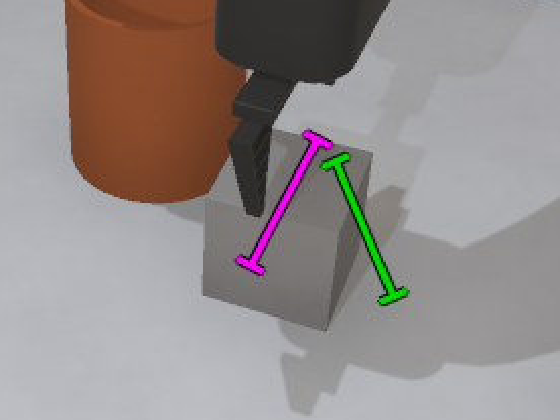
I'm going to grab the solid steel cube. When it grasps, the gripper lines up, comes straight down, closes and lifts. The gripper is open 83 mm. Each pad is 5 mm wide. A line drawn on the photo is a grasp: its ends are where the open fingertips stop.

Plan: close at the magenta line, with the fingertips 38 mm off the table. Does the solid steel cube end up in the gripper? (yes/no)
yes
